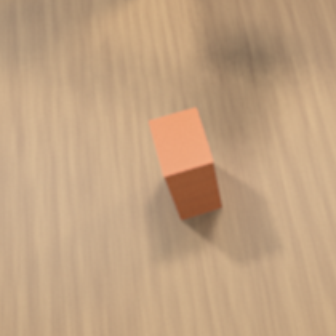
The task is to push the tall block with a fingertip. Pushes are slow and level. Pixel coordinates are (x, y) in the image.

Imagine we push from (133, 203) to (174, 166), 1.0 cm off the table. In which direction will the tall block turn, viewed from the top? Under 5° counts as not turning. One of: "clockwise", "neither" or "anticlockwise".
clockwise
